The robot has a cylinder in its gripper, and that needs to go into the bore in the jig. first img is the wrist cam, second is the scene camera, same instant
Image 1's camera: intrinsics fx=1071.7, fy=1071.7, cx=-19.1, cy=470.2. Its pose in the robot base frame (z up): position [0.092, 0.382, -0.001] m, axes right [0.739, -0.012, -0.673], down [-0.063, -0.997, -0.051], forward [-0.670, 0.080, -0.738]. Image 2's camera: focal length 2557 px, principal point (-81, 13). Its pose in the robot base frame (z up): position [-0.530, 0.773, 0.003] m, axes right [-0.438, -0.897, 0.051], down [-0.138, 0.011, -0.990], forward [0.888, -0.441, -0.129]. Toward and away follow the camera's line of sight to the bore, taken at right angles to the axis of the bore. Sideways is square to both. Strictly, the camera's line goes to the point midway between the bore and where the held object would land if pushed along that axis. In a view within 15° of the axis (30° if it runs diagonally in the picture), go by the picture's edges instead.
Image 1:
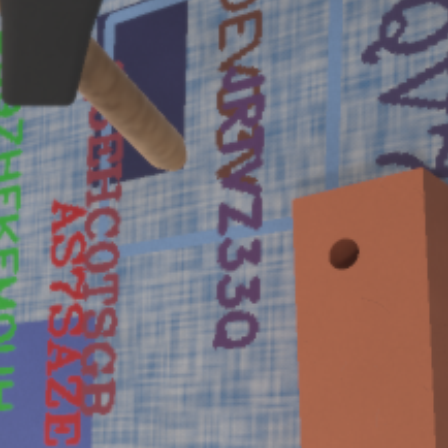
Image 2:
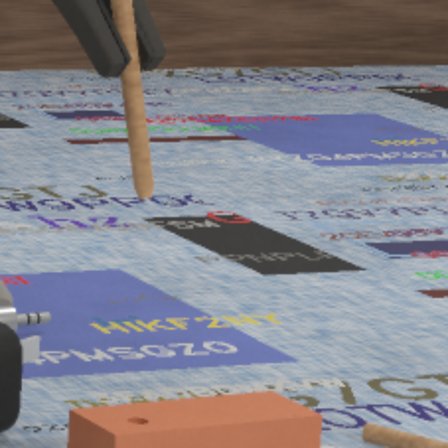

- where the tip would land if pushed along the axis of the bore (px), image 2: (131, 419)
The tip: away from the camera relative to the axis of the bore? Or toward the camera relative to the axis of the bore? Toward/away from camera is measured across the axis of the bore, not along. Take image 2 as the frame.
away
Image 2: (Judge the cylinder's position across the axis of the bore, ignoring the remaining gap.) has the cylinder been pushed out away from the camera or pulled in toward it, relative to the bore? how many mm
pushed out away from the camera, 1.0 mm
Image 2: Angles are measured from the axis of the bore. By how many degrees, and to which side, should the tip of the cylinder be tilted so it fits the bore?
10.5° to the left
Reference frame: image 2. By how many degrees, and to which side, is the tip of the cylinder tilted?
10.5° to the right
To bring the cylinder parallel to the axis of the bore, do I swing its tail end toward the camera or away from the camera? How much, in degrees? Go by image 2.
4.3° toward
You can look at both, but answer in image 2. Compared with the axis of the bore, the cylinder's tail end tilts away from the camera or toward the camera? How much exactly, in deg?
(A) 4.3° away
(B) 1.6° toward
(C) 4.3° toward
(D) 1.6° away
A
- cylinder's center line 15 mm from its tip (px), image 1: (128, 109)
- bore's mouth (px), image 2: (138, 420)
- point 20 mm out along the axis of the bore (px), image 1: (291, 229)
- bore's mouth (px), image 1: (343, 253)
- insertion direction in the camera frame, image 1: [0.67, 0.05, 0.74]
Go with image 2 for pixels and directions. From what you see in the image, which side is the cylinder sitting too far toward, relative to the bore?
The left
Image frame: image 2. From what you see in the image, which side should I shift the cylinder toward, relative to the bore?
The right
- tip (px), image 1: (175, 159)
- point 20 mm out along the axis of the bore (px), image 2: (142, 344)
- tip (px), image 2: (145, 197)
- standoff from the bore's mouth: 58.0 mm
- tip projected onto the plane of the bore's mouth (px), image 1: (353, 246)
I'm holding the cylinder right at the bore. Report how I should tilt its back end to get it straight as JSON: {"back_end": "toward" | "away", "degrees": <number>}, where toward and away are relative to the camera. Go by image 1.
{"back_end": "away", "degrees": 3.8}
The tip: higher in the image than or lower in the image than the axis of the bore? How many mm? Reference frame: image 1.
1.8 mm higher
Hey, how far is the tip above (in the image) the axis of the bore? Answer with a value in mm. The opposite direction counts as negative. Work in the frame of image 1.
1.8
